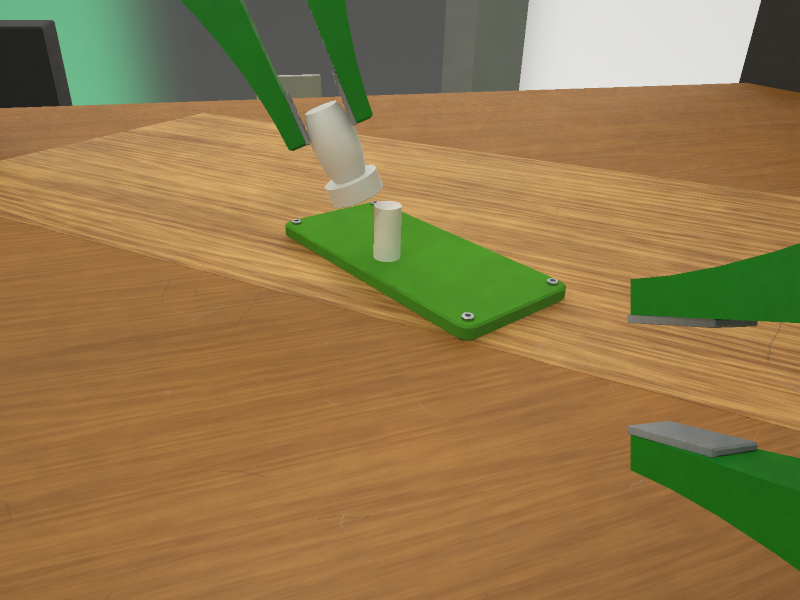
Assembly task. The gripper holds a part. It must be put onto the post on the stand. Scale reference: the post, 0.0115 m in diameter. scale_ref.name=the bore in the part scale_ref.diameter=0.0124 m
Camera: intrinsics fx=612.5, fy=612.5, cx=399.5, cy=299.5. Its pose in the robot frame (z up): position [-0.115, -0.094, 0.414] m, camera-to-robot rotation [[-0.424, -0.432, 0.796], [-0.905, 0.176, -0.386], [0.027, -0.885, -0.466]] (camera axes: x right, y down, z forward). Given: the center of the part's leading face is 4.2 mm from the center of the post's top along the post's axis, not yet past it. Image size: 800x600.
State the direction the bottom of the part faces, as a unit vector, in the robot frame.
[-0.15, -0.35, -0.93]
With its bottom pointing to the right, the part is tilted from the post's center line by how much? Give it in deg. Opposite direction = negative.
22
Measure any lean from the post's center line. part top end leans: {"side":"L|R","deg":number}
{"side":"L","deg":22}
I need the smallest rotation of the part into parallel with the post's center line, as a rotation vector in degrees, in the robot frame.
[21, -9, 0]
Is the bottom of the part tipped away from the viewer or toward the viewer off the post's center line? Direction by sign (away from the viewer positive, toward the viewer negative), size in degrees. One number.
0
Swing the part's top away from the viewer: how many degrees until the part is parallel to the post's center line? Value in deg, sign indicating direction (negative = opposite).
0
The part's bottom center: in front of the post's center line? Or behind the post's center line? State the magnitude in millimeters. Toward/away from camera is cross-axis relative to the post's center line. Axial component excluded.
in front, 0.7 mm
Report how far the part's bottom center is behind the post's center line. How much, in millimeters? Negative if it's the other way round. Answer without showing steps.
-0.7
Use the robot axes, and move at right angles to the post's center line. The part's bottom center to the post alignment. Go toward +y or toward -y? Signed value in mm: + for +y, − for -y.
-11.5
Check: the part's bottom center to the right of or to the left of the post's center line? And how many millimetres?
left, 12.2 mm
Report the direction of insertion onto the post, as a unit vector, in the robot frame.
[0.00, 0.00, -1.00]
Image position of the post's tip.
(387,205)
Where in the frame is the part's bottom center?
(358,195)
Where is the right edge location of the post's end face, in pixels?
(401,205)
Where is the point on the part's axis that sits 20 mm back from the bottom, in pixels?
(338,149)
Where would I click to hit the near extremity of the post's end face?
(388,209)
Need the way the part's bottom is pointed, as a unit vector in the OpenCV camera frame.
[0.35, 0.82, 0.45]
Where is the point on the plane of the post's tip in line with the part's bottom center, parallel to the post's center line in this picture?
(358,205)
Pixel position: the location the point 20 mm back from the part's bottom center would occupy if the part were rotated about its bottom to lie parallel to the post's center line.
(357,146)
